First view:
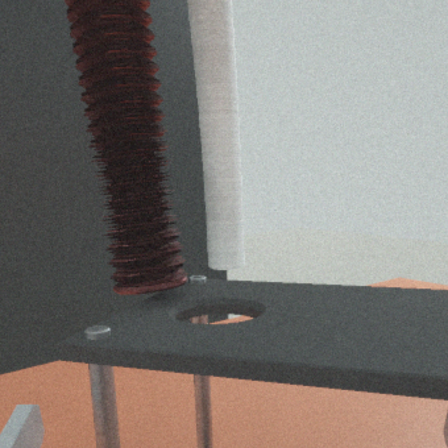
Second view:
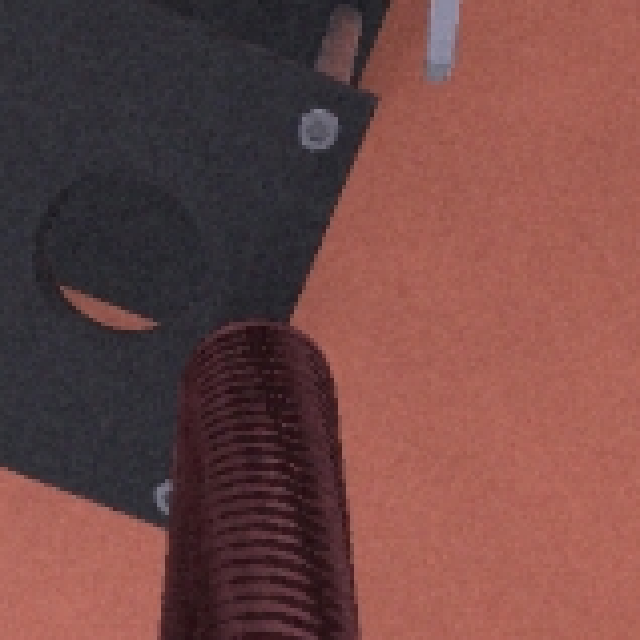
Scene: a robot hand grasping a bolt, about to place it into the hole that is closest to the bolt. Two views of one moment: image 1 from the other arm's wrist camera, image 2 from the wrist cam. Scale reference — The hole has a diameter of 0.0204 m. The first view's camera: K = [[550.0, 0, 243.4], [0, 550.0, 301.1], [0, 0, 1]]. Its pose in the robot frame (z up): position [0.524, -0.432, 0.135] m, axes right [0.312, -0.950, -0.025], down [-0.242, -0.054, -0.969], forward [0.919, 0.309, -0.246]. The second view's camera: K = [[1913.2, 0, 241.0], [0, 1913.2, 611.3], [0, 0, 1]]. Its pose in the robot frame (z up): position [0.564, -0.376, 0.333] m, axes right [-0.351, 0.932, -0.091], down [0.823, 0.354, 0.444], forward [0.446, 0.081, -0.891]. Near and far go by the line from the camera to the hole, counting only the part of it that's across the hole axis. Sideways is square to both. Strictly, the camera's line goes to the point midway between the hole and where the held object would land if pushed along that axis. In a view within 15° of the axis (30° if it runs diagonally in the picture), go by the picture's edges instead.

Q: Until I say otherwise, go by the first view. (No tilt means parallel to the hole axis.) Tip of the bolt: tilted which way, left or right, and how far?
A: 5° to the right

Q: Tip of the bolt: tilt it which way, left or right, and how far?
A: 5° to the left

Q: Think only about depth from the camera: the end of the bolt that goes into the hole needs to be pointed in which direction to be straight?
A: Away from the camera

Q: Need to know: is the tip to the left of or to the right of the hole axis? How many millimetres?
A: 16 mm left

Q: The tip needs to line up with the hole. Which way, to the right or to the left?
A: right

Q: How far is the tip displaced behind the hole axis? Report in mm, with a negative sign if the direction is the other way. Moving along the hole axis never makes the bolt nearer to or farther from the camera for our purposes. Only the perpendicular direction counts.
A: 17
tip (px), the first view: (151, 286)
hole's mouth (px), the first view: (217, 309)
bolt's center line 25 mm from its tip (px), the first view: (136, 189)
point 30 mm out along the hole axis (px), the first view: (212, 179)
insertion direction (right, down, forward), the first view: [0.03, 0.97, 0.25]
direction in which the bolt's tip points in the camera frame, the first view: [0.11, 0.97, 0.21]
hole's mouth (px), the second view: (123, 261)
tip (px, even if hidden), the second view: (257, 388)
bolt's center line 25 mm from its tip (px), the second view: (258, 469)
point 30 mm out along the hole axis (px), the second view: (84, 336)
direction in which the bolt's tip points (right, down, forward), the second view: [0.00, -0.48, 0.88]
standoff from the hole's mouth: 3 mm
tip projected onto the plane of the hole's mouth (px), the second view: (259, 380)
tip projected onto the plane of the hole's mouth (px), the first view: (151, 297)
